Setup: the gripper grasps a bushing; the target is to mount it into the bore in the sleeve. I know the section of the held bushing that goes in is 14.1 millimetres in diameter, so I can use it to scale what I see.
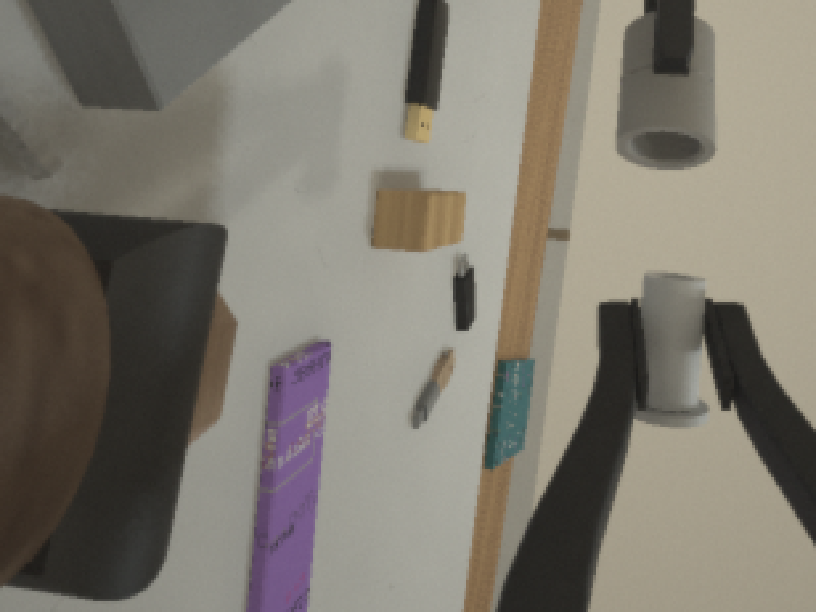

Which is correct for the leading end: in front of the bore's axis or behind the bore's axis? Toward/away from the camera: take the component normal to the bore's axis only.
Behind
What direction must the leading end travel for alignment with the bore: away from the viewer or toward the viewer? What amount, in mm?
Toward, 17 mm
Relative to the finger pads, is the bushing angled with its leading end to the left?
No
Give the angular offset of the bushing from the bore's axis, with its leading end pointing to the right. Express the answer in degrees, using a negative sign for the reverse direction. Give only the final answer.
3
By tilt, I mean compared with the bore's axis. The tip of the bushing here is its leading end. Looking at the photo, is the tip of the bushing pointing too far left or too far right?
It's pointing too far right.
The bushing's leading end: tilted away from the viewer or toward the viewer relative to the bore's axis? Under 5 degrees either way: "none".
Toward
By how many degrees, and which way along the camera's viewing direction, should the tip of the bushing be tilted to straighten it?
22° away from the camera
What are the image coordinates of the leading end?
[674, 276]
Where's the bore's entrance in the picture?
[665, 149]
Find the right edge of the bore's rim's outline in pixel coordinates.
[700, 150]
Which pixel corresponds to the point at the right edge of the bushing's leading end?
[706, 280]
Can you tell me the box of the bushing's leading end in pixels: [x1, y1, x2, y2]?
[643, 271, 706, 282]
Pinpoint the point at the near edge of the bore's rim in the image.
[665, 133]
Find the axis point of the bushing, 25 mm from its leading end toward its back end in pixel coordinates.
[666, 392]
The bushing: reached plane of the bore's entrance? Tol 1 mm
No
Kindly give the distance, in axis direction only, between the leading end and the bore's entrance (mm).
24 mm
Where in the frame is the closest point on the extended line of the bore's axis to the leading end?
[661, 253]
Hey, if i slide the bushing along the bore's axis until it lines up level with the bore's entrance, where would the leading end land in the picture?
[677, 179]
